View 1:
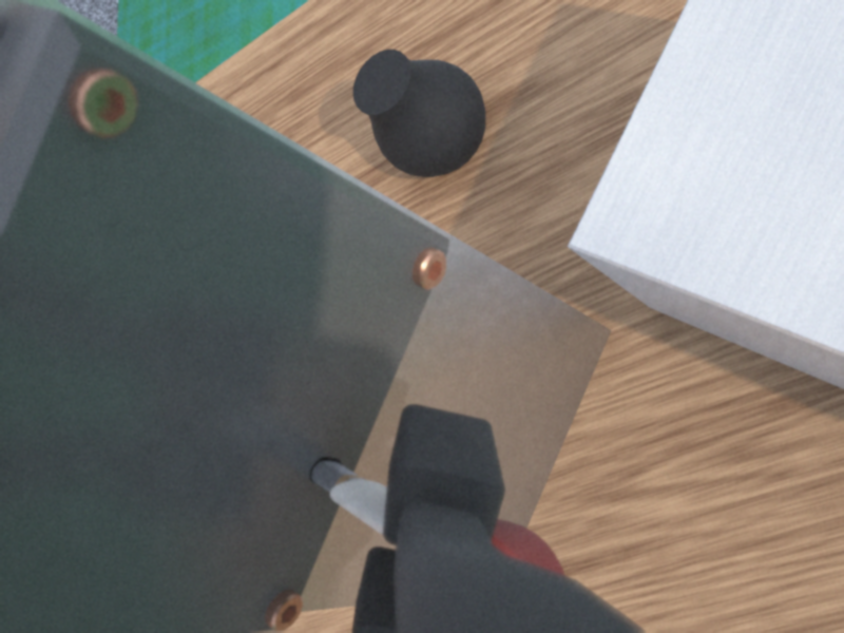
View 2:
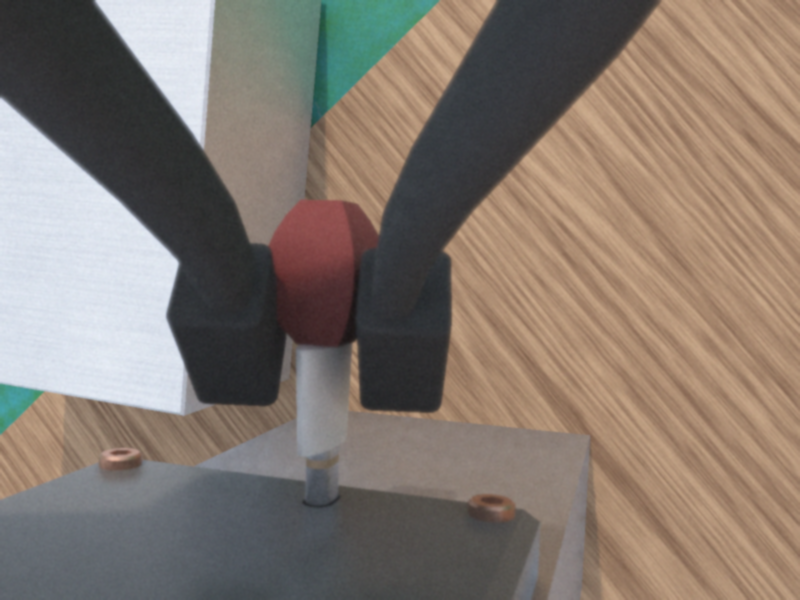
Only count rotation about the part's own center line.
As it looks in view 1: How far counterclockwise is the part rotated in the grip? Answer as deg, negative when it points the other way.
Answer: -16
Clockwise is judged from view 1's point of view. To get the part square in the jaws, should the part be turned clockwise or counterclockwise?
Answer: counterclockwise
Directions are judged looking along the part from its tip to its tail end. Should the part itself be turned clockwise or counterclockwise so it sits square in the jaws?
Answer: clockwise
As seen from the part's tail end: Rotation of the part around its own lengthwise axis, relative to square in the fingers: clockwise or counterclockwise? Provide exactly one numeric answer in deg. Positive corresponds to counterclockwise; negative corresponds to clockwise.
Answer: -16
